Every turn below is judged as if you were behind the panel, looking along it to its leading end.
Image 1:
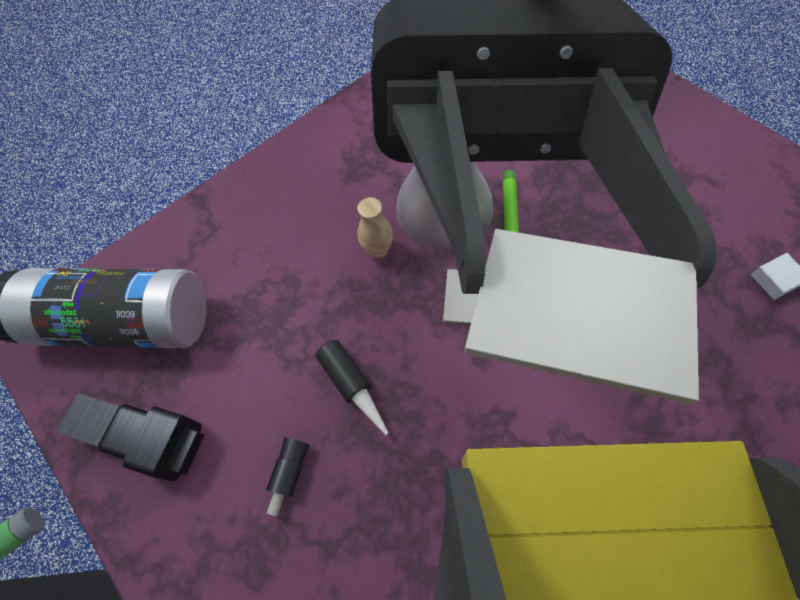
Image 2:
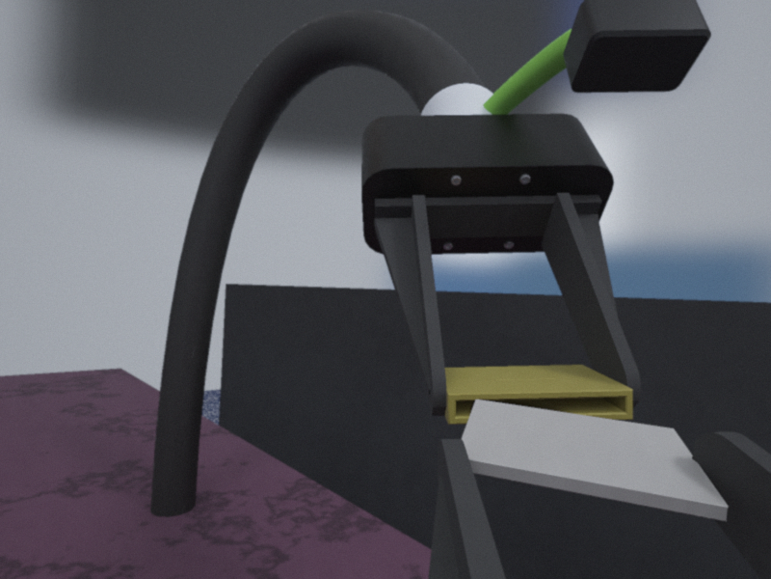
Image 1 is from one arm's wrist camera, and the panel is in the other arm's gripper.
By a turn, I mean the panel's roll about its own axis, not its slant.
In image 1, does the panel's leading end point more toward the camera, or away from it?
Toward

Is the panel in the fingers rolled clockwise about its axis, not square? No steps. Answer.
Yes

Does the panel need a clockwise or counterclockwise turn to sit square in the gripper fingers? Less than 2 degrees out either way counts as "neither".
Counterclockwise
